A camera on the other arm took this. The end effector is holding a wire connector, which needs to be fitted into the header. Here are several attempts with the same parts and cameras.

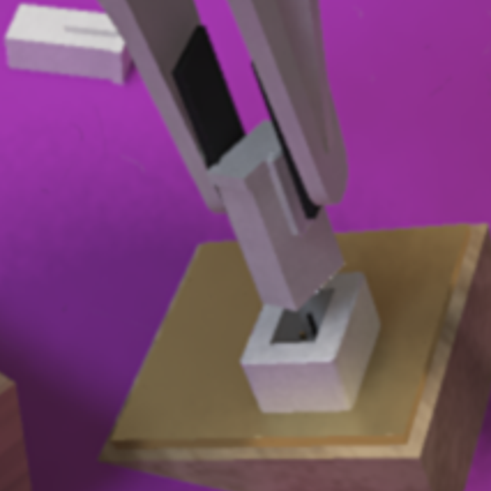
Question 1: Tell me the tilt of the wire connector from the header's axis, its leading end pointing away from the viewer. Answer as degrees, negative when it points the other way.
-3.4
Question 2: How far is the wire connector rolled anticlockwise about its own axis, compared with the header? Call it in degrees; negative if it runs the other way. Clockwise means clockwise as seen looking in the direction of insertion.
-22.8
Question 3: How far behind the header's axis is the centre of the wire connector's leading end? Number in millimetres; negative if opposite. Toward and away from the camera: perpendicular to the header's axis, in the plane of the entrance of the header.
-1.1
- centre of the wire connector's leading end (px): (304, 285)
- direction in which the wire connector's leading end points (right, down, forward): [0.31, 0.70, 0.64]

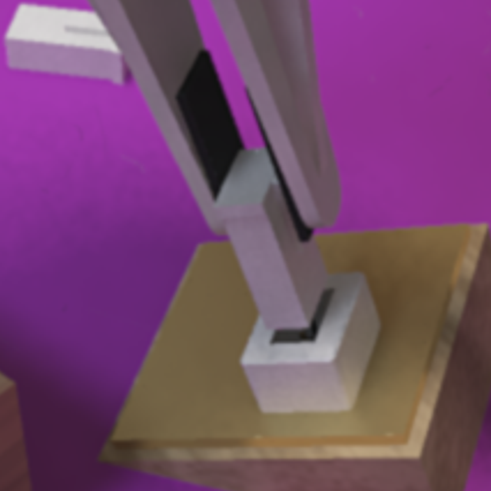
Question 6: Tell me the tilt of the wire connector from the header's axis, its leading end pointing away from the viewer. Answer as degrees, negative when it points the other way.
0.0
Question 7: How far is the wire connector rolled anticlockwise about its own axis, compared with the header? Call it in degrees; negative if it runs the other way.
0.0
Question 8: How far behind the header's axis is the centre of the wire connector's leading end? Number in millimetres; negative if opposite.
0.0
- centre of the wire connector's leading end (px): (298, 304)
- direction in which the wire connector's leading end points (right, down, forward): [0.29, 0.66, 0.69]

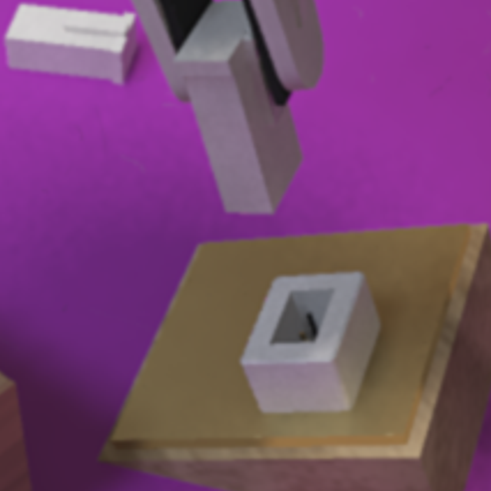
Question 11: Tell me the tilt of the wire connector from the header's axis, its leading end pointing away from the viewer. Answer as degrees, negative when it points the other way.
2.1
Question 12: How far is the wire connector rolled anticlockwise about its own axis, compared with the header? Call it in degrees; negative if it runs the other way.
-4.9
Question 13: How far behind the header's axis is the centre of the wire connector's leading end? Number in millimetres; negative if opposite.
-10.5
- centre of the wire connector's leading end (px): (265, 187)
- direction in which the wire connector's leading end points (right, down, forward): [0.23, 0.66, 0.72]

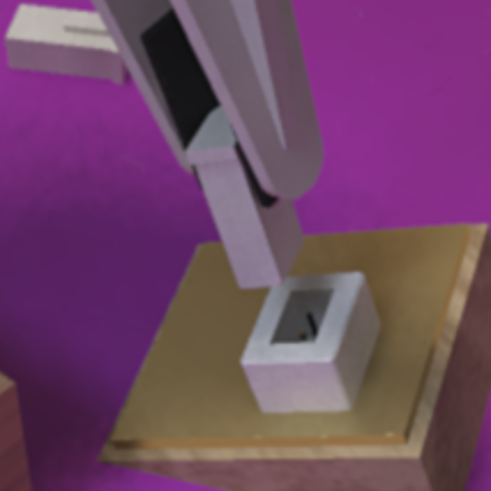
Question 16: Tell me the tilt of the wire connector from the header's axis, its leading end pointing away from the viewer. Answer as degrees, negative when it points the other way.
-5.7
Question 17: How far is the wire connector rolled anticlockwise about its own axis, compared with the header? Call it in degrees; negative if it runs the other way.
0.4
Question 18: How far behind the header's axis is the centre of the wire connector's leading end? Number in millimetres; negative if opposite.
2.5
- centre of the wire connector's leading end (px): (273, 265)
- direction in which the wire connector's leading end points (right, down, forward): [0.29, 0.73, 0.61]

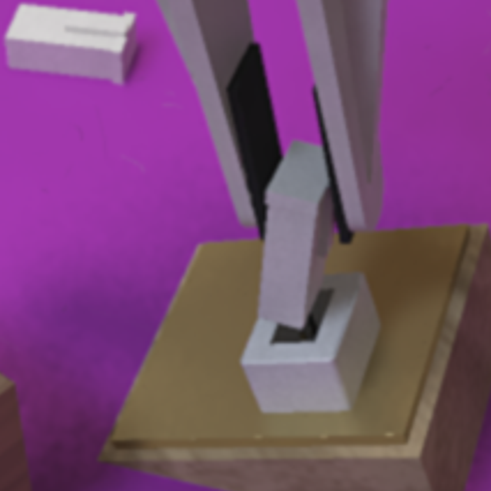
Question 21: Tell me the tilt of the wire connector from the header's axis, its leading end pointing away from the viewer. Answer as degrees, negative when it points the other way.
6.9
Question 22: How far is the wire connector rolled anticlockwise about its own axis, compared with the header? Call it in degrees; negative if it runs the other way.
-0.7
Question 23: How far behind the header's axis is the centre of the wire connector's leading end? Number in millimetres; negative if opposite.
1.2
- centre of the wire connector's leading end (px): (290, 301)
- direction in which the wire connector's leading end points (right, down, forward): [-0.08, 0.67, 0.74]

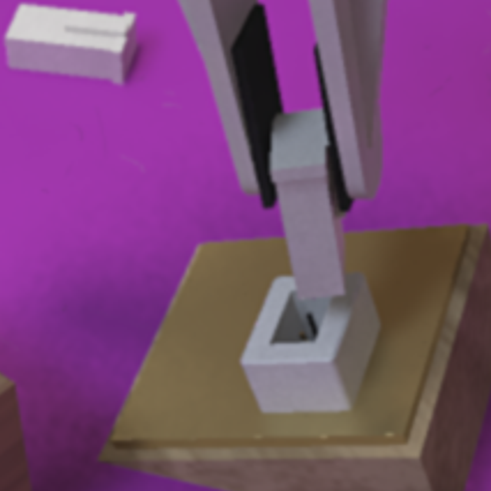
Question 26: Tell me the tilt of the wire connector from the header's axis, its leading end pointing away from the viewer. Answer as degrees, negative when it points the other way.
3.3
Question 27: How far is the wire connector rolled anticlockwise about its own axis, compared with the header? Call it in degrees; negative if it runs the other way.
14.0
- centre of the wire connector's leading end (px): (322, 273)
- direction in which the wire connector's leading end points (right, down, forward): [0.16, 0.66, 0.73]

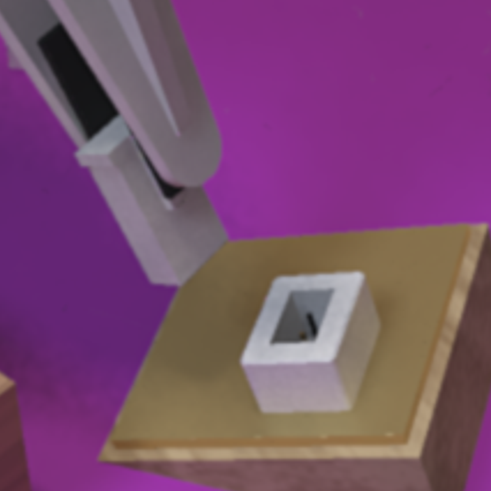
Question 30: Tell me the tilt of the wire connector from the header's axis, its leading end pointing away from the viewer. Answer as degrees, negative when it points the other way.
-7.8
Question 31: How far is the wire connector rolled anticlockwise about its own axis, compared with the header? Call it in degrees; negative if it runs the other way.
-21.4
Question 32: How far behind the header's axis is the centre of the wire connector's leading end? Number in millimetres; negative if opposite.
8.6
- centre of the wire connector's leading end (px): (191, 262)
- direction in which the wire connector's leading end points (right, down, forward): [0.39, 0.71, 0.58]

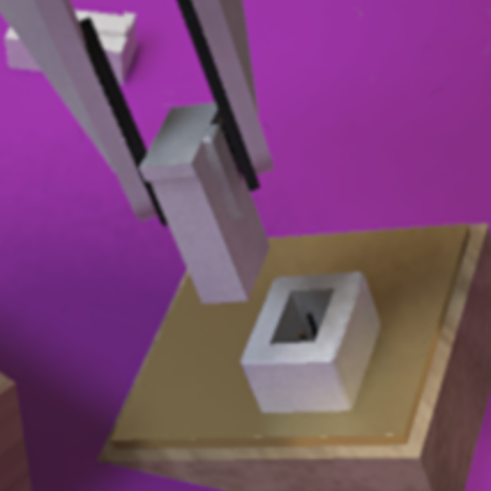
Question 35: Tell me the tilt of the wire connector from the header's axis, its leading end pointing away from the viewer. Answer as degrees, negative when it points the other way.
0.0
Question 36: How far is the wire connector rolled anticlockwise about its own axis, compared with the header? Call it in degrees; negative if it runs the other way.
0.3
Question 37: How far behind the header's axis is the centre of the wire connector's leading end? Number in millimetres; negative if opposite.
-9.4
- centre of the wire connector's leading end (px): (237, 276)
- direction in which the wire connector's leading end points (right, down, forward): [0.29, 0.66, 0.69]
